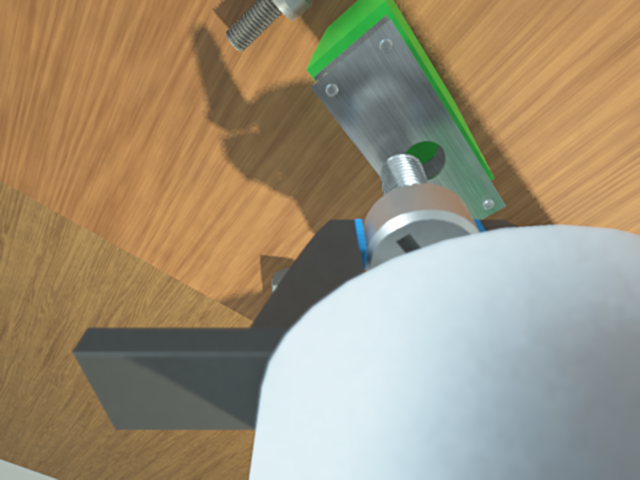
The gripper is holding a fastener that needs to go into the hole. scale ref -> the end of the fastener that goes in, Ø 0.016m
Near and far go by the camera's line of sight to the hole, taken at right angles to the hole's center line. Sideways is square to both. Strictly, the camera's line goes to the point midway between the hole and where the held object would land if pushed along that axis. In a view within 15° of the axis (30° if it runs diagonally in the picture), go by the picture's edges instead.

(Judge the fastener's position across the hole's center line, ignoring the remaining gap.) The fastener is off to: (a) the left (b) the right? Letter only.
a
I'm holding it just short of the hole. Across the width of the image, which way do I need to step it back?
To the right.
